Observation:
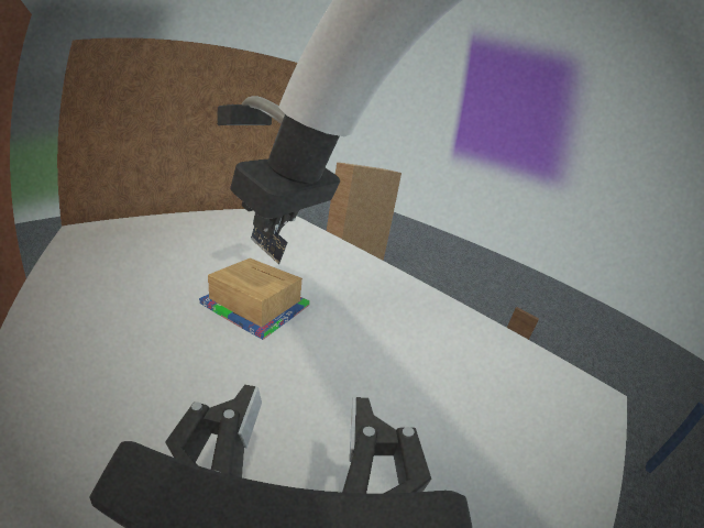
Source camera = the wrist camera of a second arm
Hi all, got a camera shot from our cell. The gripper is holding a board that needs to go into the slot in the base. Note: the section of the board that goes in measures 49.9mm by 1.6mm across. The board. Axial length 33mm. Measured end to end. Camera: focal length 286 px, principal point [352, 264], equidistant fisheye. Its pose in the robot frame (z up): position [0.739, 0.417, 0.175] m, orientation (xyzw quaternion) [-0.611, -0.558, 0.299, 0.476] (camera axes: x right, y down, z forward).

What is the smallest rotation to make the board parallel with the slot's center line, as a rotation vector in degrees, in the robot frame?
[13, -18, 0]
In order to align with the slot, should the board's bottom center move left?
No
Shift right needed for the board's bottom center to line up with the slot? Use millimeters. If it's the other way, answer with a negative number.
4.7
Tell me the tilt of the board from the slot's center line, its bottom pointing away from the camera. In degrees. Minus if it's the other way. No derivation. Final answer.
19
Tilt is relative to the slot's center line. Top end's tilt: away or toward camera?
toward
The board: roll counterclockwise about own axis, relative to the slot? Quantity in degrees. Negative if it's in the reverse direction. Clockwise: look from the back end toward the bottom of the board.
-3
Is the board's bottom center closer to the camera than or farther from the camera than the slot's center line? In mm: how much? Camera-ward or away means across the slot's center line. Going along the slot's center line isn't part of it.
Can't tell exactly from this view: probably between 2.0 mm farther and 15.0 mm farther. A closer look or another angle would help.
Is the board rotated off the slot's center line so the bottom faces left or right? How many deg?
12° left
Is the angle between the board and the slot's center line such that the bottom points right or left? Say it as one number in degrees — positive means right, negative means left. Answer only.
-12
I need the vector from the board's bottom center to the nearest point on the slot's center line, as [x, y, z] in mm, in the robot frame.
[3.8, 5.0, 0.0]
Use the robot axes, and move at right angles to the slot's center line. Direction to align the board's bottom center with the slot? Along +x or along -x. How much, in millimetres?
Hard to tell from this view: probably between 6.0 mm -x and 7.0 mm +x. I'd look again from closer, or from another side.
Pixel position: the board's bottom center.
[264, 251]
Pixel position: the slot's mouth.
[267, 273]
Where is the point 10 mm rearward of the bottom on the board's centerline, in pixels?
[266, 244]
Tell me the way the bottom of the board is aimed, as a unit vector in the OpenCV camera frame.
[-0.43, 0.71, 0.56]
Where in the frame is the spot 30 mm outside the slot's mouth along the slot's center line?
[268, 249]
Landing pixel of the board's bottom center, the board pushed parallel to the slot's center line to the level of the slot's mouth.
[263, 271]
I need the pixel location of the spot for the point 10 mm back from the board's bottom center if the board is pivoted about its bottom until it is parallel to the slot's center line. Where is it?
[264, 243]
